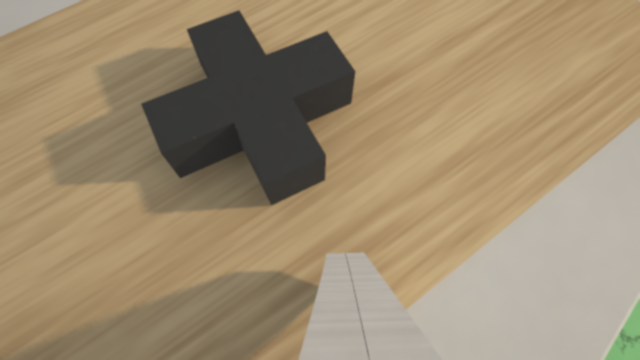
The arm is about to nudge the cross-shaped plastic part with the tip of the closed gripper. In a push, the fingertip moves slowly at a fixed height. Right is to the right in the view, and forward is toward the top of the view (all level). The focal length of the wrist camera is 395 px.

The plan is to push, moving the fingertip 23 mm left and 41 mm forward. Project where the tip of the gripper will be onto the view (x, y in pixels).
(281, 159)

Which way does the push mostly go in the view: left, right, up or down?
up

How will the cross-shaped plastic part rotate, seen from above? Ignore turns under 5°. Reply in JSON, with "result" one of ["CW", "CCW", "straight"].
{"result": "straight"}
